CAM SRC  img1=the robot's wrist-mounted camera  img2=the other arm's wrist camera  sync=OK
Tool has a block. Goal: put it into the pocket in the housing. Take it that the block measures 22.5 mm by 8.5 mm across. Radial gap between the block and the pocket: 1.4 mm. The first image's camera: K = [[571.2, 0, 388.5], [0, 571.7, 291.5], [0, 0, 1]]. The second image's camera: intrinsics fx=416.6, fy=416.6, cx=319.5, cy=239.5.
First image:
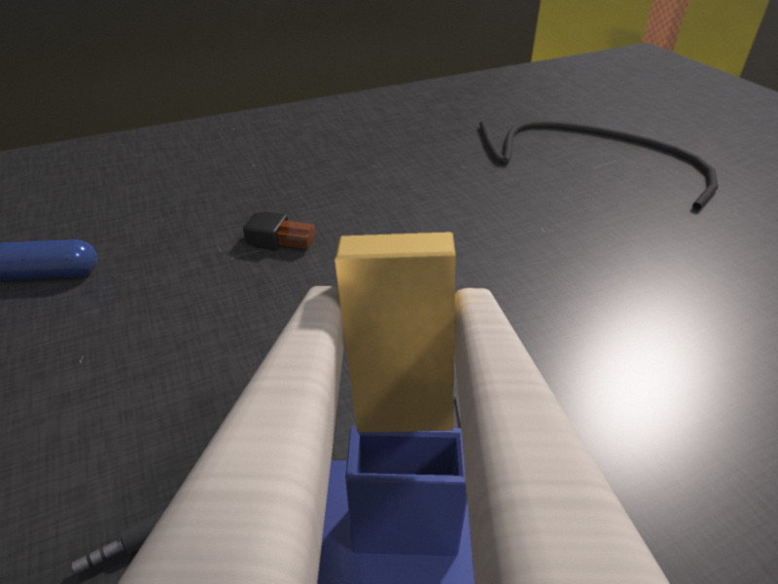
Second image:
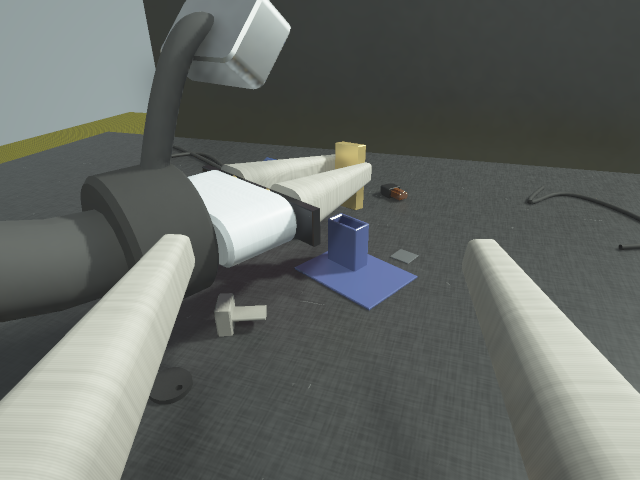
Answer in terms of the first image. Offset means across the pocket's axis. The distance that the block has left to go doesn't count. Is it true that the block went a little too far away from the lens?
Yes
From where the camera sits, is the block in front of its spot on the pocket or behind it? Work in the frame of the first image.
behind
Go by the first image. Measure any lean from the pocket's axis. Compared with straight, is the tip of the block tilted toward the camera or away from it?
The tip is tilted 5° toward the camera.
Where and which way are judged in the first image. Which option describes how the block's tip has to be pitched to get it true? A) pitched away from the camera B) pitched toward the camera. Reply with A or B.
A
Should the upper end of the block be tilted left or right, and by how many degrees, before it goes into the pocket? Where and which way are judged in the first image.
Right, 3 degrees
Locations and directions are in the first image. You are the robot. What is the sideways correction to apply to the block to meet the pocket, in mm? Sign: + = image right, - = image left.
+1.0 mm
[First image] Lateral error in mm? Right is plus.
-1.0 mm
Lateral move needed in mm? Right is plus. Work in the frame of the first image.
1.0 mm
